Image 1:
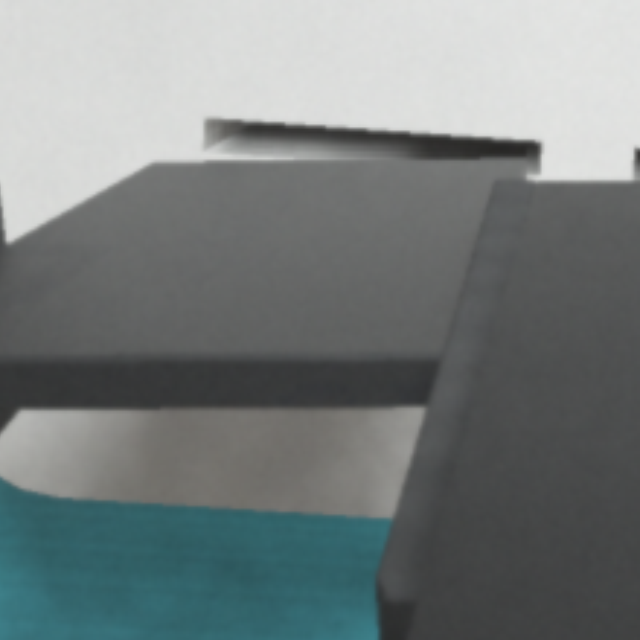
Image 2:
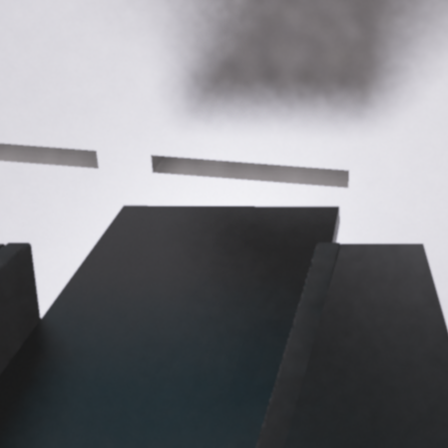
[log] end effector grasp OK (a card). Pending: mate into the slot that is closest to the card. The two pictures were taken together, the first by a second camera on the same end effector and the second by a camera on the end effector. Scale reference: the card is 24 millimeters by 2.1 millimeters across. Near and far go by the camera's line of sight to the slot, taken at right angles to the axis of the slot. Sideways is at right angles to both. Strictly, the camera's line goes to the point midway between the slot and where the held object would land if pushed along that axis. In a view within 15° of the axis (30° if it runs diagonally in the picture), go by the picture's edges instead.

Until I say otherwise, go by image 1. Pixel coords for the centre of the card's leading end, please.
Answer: [341, 175]
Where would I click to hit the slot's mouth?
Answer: [372, 146]
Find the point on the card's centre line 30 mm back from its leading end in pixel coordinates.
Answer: [148, 362]
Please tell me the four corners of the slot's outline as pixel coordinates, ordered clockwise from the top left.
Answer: [204, 117], [542, 140], [540, 176], [202, 152]
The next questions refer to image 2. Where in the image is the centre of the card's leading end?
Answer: [232, 212]
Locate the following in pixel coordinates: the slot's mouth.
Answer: [250, 171]
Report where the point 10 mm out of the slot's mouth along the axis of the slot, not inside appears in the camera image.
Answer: [228, 218]
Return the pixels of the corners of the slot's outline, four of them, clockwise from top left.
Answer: [150, 154], [349, 170], [348, 188], [152, 172]
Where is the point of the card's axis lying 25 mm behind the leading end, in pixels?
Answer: [151, 394]
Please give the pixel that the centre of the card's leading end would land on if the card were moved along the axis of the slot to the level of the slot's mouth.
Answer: [251, 171]
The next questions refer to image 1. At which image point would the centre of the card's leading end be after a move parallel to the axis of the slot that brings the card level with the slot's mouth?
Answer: [370, 146]
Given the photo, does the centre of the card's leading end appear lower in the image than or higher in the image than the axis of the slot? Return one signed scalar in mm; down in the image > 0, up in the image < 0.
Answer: 0.0
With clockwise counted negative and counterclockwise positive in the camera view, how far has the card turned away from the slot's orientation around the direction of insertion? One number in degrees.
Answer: +4°
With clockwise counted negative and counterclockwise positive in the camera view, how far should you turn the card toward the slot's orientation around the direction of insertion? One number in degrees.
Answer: -4°
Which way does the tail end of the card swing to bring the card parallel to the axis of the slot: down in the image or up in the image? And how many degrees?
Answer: up, 1°
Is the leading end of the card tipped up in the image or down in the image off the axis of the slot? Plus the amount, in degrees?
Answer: up, 1°
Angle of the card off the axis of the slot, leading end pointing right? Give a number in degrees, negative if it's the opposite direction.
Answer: 1
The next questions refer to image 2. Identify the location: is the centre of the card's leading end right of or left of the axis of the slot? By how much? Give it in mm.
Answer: right, 0.1 mm
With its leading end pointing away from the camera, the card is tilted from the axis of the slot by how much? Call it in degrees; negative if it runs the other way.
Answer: 1
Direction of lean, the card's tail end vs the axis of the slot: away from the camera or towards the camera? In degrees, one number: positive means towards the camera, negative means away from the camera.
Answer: 1
